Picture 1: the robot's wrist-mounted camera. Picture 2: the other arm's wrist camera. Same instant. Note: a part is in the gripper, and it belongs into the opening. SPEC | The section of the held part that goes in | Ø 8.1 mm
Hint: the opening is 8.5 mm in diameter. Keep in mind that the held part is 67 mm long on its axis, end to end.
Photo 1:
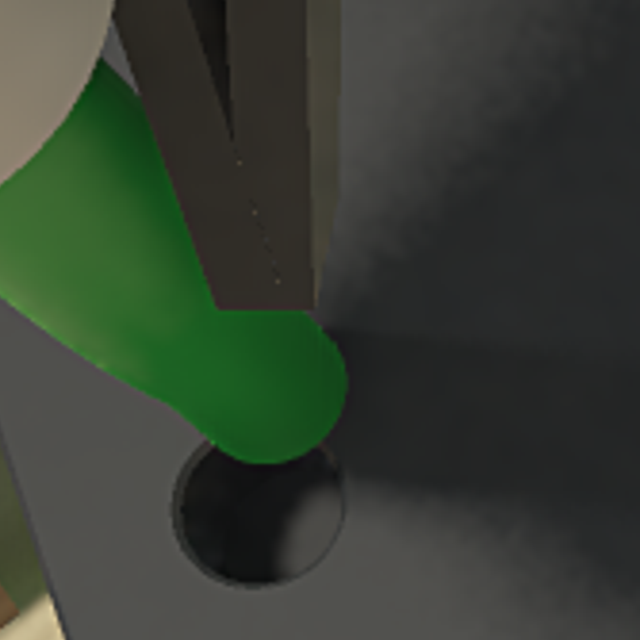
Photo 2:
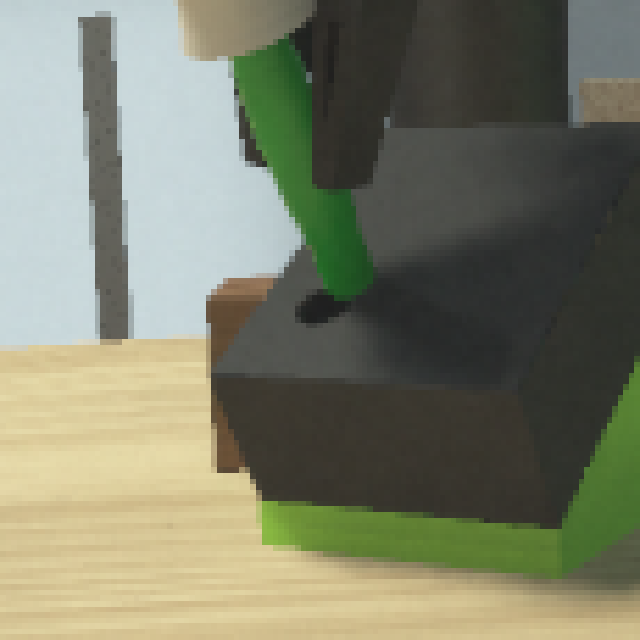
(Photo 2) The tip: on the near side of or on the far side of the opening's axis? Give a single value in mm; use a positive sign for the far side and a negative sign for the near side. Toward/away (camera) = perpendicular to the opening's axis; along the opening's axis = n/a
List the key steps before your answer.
Photo 2: tip at [352, 283], opening at [323, 305]
Photo 1: tip at [276, 394], opening at [259, 503]
Let g be the gap along the axis, d the offset away from photo 2's camera, and s the offset to the right in photo 2
s ≈ 5.3 mm
In photo 2 it looks 1.6 mm out along the axis: 0.84 g + 0.54 d - 0.01 s = 1.6
In photo 1 it looks 3.4 mm out along the axis: 0.42 g + 0.89 d + 0.18 s = 3.4
Solving: g = 0.3 mm, d = 2.6 mm
Answer: 2.6
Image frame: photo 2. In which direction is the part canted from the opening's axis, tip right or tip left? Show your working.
Tip at [352, 283]
30 mm back along its center line: [285, 115]
If it were straight, that would be at [292, 116]
The difference has a component of 6.0 px left
At about 7.0 px/mm, that's 6.0 / 7.0 = 0.9 mm
Its rear end leans asin(0.9 / 30) = 2° that way, so its tip points right
Answer: right
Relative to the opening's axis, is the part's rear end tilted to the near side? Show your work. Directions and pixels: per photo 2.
If it were straight, the part would be seen about 57° from end-on
It's seen about 59° from end-on
Its rear end leans 59 - 57 = 2° to the far side, so its tip points to the near side
Answer: no
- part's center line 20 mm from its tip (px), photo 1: [123, 248]
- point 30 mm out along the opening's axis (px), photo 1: [37, 287]
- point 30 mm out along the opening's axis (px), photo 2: [261, 138]
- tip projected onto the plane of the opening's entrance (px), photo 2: [352, 285]
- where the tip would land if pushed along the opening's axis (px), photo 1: [277, 396]
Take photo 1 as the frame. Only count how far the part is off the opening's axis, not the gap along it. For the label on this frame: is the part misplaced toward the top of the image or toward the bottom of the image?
Top
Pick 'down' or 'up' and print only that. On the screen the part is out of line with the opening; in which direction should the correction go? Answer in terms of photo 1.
down
